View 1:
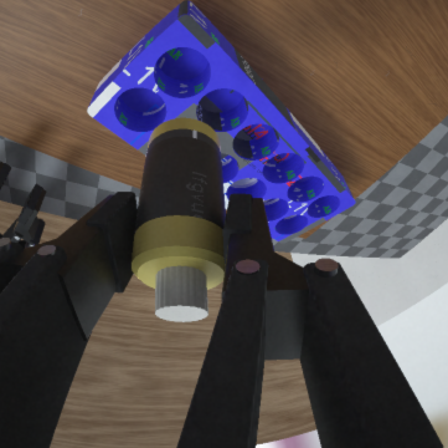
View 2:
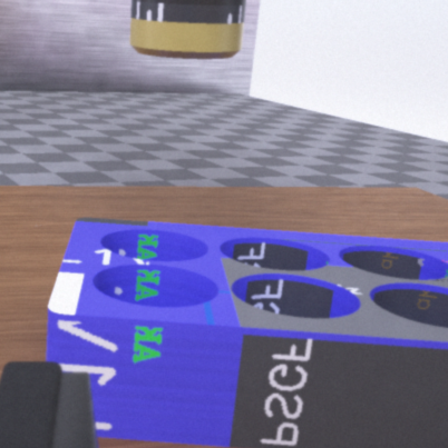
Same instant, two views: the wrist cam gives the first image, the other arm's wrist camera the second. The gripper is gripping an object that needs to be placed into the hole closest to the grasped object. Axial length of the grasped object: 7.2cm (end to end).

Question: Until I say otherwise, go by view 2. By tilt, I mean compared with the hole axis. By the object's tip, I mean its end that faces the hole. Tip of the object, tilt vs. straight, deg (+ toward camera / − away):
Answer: -2°
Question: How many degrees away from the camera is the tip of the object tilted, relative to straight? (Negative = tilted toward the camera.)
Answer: 2°
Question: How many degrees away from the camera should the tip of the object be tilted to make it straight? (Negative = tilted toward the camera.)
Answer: -2°
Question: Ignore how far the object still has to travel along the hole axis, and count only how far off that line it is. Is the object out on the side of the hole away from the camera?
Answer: No
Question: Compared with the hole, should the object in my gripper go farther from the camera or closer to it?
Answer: It should go farther from the camera.
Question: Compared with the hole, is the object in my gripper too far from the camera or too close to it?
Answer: It's too close to the camera.
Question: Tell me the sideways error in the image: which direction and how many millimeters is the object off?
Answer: Right, 4.1 mm
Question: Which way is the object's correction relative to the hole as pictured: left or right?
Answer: Left
